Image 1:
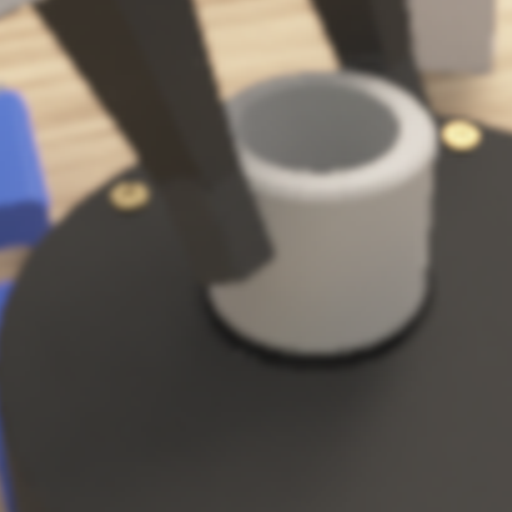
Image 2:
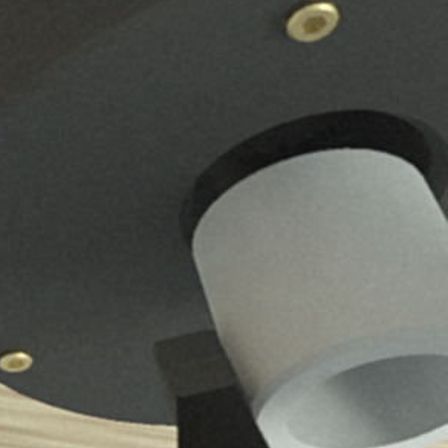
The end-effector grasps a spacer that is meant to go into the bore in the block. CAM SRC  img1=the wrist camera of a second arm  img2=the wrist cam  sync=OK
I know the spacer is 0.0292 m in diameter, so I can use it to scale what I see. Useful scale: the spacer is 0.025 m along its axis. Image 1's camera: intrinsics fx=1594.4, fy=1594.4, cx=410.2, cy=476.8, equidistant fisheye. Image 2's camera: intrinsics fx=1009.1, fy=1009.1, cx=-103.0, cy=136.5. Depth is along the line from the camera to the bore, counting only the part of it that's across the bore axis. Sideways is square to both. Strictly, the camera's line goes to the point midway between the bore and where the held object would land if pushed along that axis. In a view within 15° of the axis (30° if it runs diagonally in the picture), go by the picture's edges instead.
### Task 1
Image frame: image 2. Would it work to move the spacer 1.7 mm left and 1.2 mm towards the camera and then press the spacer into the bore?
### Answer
Not yet. That move goes the wrong way. Shift the spacer 1.7 mm right and 1.2 mm towards the camera. Then slide it straight in.
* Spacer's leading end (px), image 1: (317, 280)
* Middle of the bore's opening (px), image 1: (313, 286)
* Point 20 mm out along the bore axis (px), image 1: (315, 171)
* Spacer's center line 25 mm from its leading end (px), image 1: (319, 127)
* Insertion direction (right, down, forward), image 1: [-0.06, 0.67, 0.74]
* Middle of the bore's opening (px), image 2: (312, 200)
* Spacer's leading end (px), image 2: (308, 227)
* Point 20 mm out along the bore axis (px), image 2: (366, 336)
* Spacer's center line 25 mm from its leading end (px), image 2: (383, 404)
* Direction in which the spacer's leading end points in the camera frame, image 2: [-0.05, -0.72, 0.69]
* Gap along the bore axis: 3.0 mm
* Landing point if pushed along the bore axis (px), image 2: (301, 209)
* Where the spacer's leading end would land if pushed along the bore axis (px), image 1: (316, 296)

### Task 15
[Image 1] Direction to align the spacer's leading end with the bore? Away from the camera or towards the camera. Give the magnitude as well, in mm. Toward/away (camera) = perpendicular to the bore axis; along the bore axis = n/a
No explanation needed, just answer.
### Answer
Away, 2.0 mm

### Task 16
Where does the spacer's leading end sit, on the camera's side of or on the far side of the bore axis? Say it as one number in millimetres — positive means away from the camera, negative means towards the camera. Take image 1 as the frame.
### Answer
-2.0

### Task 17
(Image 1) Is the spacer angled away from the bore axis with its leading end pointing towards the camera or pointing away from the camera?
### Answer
Towards

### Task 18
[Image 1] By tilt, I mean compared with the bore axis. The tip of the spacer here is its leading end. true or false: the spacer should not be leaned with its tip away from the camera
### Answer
false
